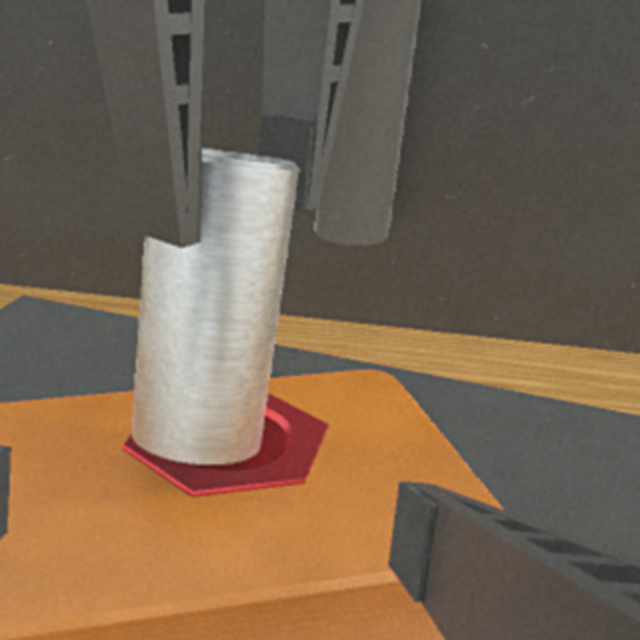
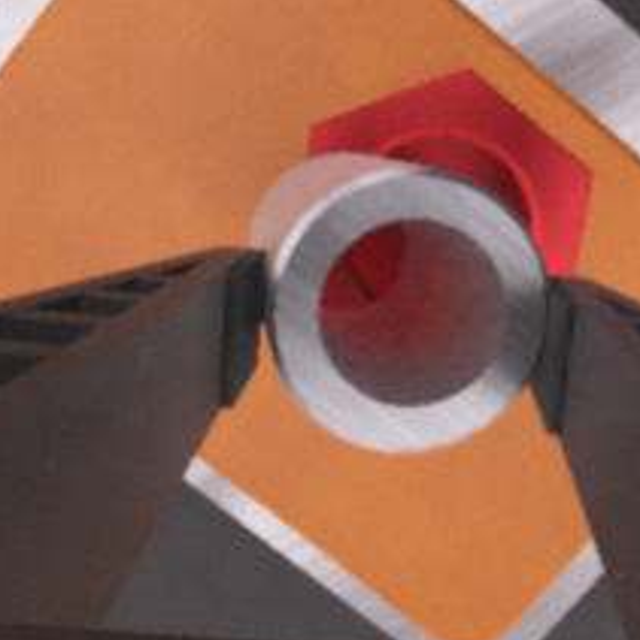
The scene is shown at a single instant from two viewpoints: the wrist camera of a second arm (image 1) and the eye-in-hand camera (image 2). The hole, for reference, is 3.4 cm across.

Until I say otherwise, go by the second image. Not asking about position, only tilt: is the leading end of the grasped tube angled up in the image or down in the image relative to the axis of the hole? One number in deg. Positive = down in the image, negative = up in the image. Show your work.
Leading end at (345, 248)
50 mm back along its center line: (388, 290)
If it were straight, that would be at (310, 303)
The difference has a component of 11.8 px up in the image
At about 7.51 px/mm, that's 11.8 / 7.51 = 1.6 mm
Its back end leans asin(1.6 / 50) = 2° that way, so its leading end points down in the image
Final answer: 2

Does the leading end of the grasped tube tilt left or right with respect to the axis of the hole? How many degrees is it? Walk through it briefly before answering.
Leading end at (345, 248)
50 mm back along its center line: (388, 290)
If it were straight, that would be at (310, 303)
The difference has a component of 78.2 px right
At about 7.69 px/mm, that's 78.2 / 7.69 = 10.2 mm
Its back end leans asin(10.2 / 50) = 12° that way, so its leading end points left
Final answer: Left, 12°

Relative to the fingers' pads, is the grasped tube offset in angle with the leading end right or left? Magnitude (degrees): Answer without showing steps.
Left, 10°

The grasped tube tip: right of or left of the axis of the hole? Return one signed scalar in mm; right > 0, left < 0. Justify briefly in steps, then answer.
Leading end at (345, 248), hole at (439, 229)
Gap along the axis ≈ 7.8 mm
Pushed straight in, it lands at (348, 242)
Its miss has a component of 91.0 px left
Scale that way ≈ 5.5 px/mm
Offset = 91.0 / 5.5 = 16.5 mm
Final answer: -16.5

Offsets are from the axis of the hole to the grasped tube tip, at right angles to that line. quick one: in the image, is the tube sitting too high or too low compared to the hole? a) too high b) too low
b

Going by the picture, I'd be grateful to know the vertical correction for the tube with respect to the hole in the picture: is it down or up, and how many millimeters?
Up, 2.4 mm
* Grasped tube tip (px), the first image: (196, 437)
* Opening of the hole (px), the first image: (227, 433)
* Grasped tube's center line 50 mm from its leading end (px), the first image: (216, 239)
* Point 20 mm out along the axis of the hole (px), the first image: (228, 369)
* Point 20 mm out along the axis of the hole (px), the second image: (439, 244)
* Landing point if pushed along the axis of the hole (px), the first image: (196, 462)

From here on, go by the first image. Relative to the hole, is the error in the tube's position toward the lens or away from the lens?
Toward the lens

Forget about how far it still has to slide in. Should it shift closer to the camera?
No

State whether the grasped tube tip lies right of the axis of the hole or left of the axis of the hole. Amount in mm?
Left, 8.4 mm
